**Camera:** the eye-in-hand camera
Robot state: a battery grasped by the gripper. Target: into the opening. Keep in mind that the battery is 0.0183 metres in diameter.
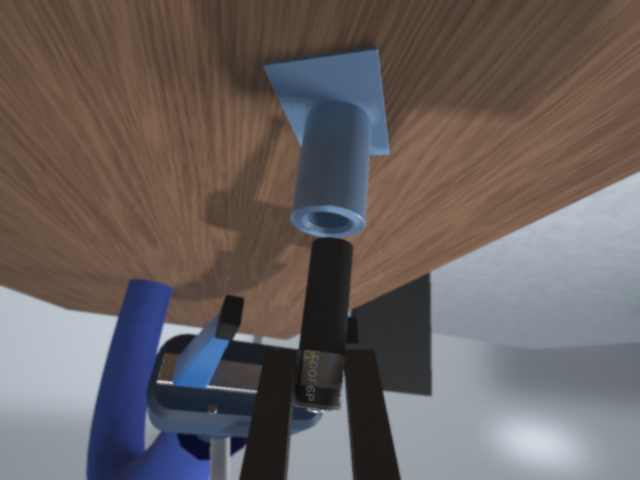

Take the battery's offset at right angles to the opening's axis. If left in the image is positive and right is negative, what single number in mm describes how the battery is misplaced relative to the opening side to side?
-3.4 mm

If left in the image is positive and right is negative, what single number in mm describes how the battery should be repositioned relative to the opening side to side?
+3.4 mm

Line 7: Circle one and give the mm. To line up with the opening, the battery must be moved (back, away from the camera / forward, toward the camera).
Back, away from the camera, 2.2 mm

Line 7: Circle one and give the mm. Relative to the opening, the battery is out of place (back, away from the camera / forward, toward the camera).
Forward, toward the camera, 2.2 mm

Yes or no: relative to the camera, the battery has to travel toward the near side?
No
